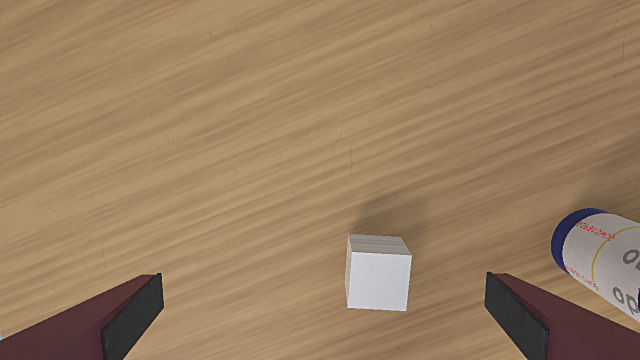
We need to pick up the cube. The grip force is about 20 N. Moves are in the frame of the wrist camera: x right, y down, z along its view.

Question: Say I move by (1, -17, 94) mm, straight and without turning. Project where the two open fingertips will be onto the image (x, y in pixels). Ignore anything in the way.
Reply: (228, 214) and (417, 213)

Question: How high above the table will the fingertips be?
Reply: 66 mm

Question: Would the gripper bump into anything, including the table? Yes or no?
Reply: No
